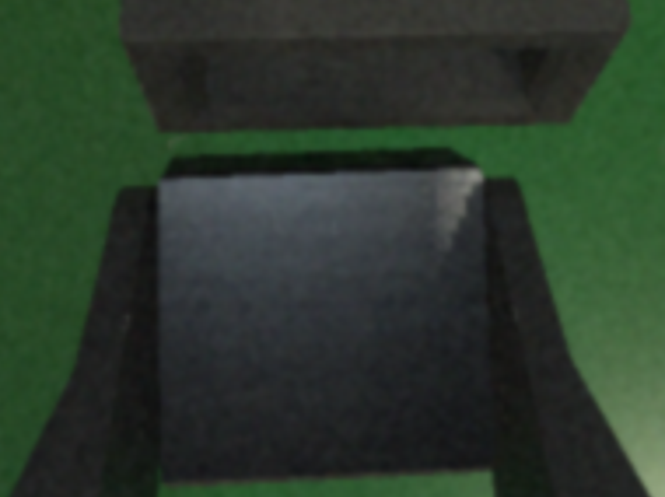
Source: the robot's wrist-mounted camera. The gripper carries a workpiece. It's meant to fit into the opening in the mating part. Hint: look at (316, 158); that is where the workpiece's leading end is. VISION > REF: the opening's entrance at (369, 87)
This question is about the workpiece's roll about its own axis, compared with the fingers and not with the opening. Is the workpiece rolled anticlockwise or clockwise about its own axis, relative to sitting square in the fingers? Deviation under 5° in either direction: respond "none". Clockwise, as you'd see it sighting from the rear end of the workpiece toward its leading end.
none
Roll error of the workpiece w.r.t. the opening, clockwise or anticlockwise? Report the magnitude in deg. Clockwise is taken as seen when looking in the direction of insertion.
3° clockwise
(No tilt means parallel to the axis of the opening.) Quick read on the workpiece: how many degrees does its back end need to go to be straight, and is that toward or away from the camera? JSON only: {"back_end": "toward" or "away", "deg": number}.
{"back_end": "toward", "deg": 21}
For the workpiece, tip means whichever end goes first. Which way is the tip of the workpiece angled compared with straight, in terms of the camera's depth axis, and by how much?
Toward the camera, 21°
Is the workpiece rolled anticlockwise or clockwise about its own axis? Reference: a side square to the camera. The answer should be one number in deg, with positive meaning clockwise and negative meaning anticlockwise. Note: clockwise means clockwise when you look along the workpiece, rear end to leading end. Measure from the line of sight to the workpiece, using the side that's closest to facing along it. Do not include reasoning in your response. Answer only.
3
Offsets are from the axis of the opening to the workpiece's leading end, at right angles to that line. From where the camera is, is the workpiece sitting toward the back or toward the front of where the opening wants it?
back
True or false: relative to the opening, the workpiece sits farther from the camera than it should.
True
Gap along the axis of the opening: 5.6 mm
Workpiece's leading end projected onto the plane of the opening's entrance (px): (315, 95)
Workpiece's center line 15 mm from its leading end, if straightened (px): (321, 344)
